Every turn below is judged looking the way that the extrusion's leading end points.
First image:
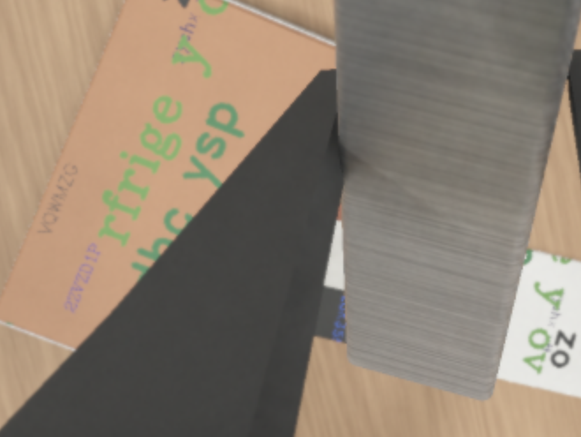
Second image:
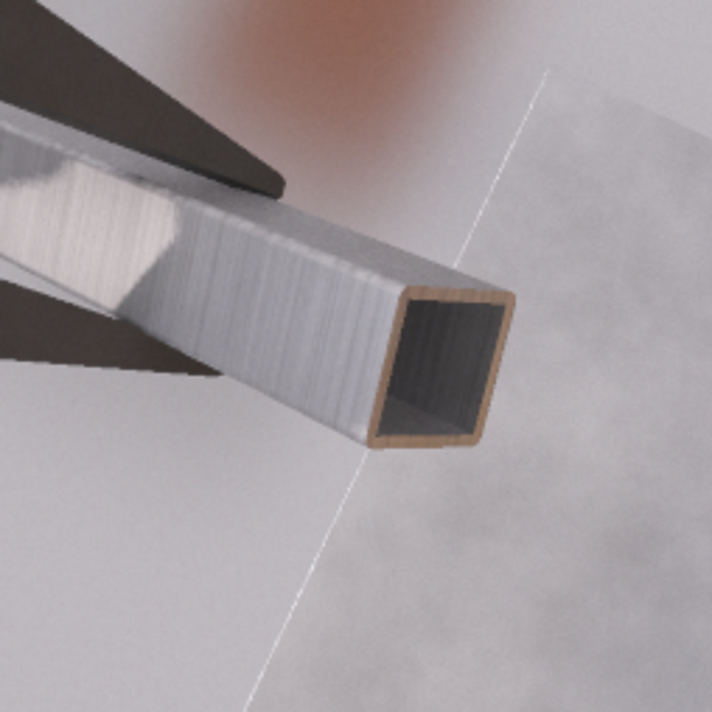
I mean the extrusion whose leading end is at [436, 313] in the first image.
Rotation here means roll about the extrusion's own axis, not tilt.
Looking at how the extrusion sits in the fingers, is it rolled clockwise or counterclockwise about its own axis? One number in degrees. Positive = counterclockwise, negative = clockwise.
-16

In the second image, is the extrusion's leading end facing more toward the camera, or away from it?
toward

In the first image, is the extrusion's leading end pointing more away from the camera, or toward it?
away
